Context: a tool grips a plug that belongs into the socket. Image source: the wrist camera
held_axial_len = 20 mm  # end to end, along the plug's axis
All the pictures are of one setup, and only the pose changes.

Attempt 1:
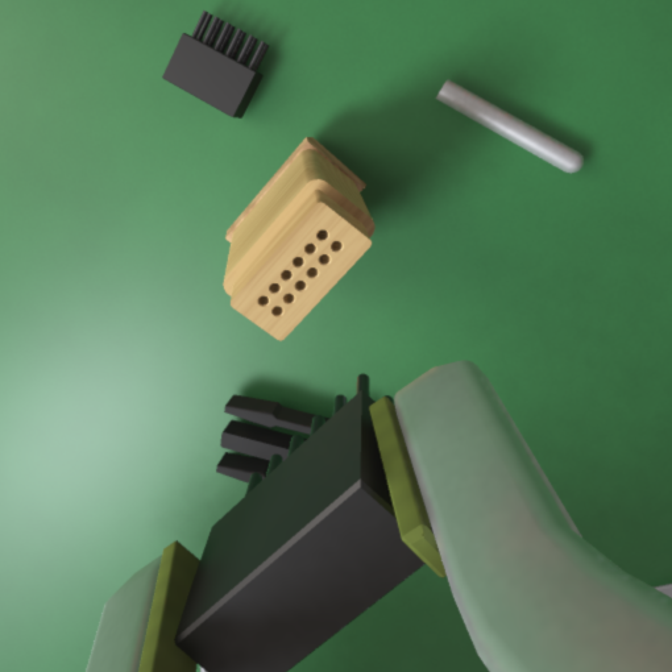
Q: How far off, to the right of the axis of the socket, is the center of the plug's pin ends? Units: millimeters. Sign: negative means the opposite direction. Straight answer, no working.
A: 0.3
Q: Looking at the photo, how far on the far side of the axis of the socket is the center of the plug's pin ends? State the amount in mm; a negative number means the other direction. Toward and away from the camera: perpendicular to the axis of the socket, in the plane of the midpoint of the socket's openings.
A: -2.2
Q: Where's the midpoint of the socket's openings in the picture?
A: (299, 274)
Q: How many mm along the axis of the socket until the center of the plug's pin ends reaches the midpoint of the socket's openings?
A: 48.3 mm

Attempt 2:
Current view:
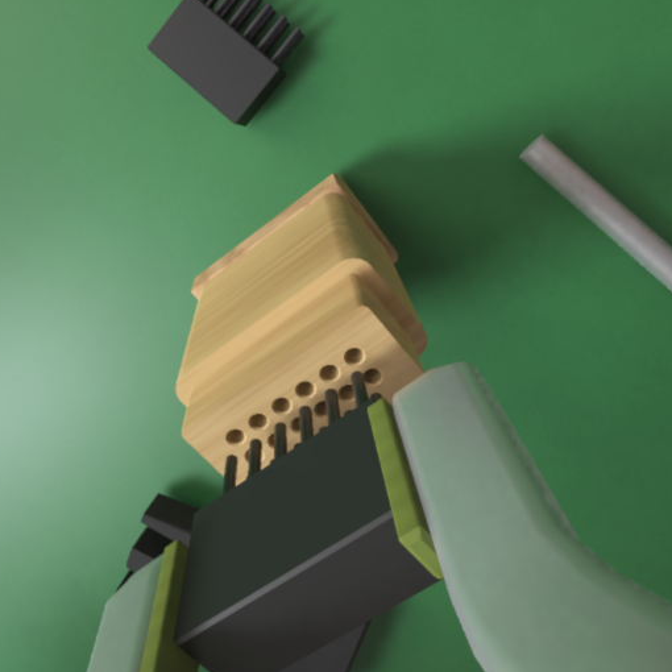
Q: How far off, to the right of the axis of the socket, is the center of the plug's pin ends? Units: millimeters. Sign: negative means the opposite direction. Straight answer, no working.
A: -0.2
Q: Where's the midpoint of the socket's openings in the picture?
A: (303, 407)
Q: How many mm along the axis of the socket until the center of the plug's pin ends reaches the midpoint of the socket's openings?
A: 3.7 mm

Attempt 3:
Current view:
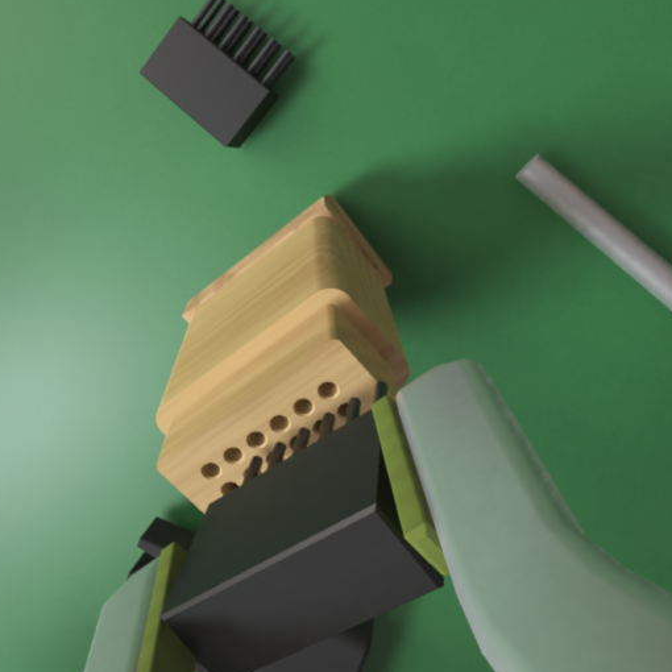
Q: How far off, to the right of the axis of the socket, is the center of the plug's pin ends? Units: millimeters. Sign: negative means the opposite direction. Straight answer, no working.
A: 5.4
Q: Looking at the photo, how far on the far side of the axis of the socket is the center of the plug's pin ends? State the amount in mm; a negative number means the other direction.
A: -2.5
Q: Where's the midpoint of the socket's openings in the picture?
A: (278, 442)
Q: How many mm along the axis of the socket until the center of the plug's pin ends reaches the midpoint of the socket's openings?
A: 2.2 mm

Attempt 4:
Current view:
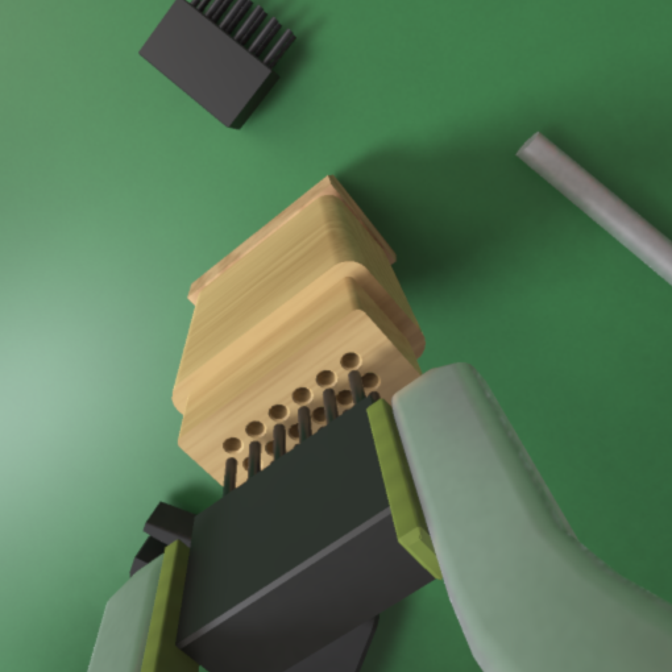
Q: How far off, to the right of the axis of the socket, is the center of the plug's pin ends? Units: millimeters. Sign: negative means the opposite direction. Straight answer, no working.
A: 0.0
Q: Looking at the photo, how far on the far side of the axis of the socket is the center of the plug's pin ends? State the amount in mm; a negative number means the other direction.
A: 0.0
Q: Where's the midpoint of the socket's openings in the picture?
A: (300, 414)
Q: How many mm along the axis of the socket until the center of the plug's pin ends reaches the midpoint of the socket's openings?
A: 2.7 mm

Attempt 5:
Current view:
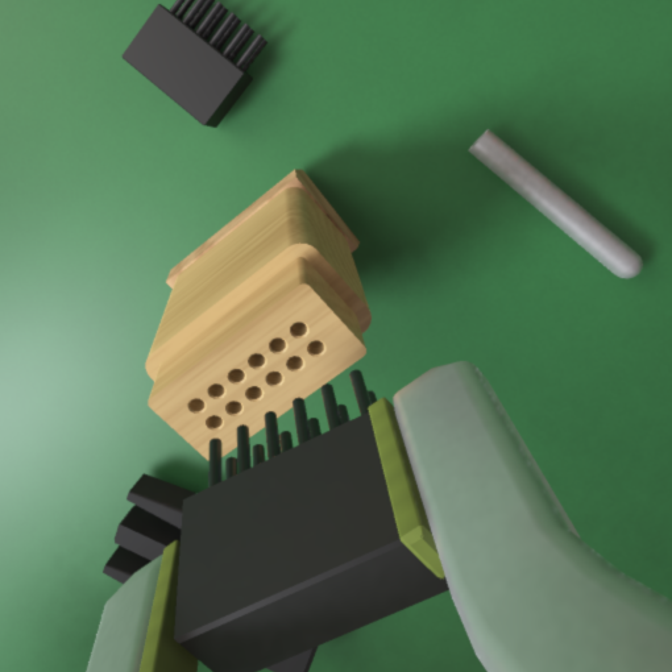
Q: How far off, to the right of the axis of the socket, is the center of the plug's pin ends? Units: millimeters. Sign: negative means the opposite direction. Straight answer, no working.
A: 4.3
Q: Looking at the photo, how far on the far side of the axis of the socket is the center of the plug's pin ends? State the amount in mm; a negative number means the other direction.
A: -2.5
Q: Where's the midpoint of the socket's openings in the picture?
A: (255, 377)
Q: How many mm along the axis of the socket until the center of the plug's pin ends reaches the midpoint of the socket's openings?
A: 11.3 mm
